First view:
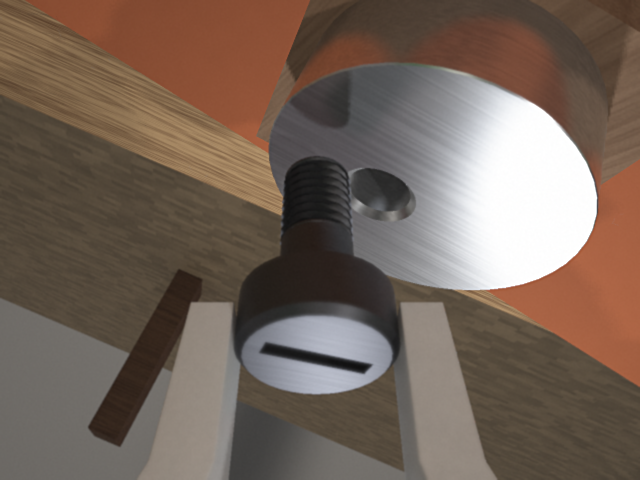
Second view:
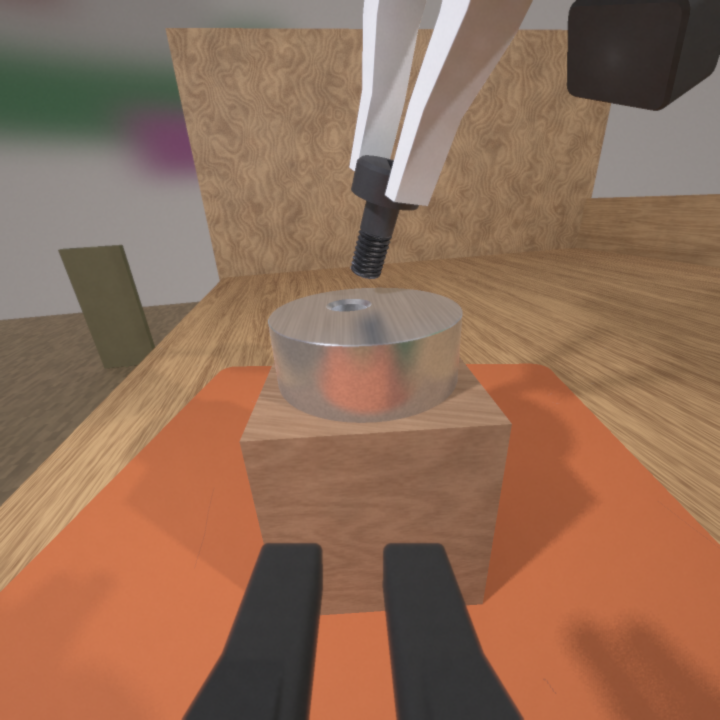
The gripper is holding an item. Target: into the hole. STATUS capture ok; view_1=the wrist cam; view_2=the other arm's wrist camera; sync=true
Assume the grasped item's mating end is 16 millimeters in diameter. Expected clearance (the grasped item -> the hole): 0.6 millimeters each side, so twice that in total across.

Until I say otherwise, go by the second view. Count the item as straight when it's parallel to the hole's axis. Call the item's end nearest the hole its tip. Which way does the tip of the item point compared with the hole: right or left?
Left

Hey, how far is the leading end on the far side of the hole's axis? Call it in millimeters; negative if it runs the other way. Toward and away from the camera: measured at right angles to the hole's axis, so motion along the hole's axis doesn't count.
17

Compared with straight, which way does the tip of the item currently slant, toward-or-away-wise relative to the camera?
Away from the camera

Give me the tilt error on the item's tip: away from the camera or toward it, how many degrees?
Away from the camera, 15°

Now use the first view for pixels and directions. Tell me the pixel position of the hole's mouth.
[376, 196]

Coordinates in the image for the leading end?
[316, 180]

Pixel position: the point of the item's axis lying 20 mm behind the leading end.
[316, 242]

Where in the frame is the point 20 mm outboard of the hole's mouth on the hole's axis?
[354, 255]

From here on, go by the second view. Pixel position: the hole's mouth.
[348, 304]

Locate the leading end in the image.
[365, 271]

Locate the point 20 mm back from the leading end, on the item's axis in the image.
[375, 232]

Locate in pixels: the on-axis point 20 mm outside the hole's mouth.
[346, 260]

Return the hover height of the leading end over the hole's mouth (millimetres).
12

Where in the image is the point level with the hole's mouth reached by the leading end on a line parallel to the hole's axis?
[366, 294]

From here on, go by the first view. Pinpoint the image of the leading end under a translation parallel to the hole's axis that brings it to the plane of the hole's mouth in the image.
[332, 146]

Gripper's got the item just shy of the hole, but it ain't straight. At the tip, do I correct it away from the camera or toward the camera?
Toward

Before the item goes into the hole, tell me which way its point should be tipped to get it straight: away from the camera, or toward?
Toward
